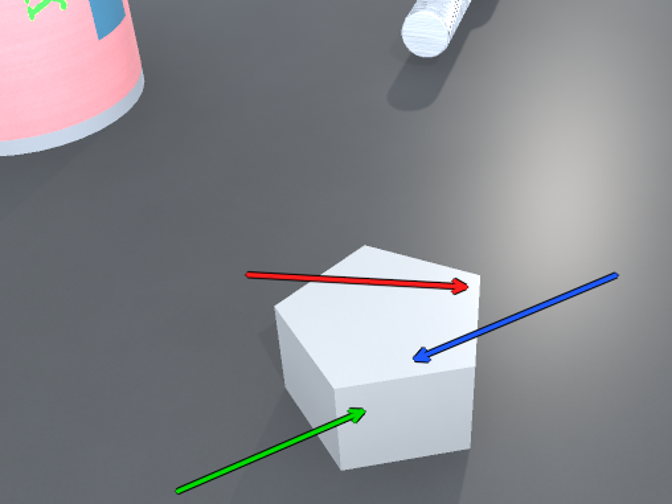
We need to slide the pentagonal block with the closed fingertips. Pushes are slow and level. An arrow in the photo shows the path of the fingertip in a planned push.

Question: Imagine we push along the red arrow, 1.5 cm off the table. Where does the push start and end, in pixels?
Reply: From (248, 274) to (464, 286)

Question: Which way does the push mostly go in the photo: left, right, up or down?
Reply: right

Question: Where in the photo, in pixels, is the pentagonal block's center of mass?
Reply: (386, 355)

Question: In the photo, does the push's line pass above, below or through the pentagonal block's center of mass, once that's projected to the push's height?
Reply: Above it

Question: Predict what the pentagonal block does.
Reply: It slides, and turns clockwise by about 45° (seen from above).
